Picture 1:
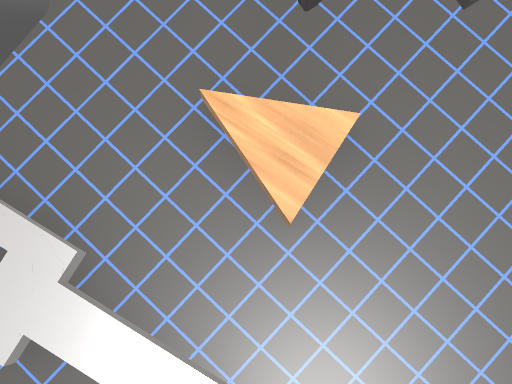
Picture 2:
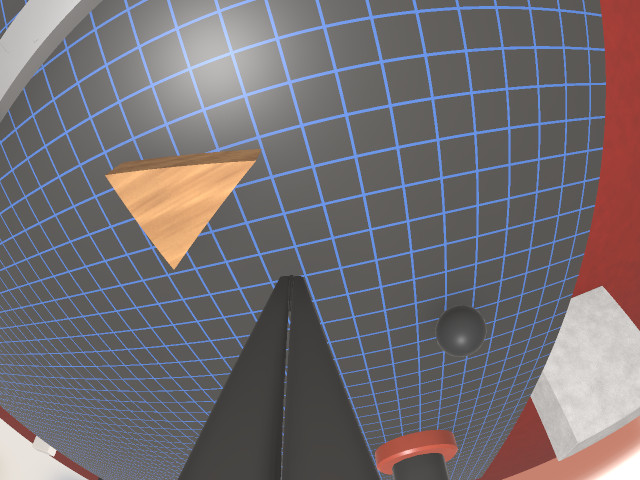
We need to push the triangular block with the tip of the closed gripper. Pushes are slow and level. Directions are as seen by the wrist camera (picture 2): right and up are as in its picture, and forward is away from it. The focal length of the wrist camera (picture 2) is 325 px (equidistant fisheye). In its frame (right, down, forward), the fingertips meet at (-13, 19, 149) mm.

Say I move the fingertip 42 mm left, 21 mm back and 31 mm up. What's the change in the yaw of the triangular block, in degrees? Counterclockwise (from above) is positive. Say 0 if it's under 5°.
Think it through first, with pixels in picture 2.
The push goes from (291, 280) to (188, 209).
In picture 2, it goes mostly left.
The center of mass is at (178, 197). Projected to the push's height, it's at (175, 200).
The push's line passes through the center of mass.
Pushing left, through the center of mass, slides it with almost no turn.
Answer: 0

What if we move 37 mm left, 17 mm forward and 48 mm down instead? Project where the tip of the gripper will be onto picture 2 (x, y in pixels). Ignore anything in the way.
(229, 360)
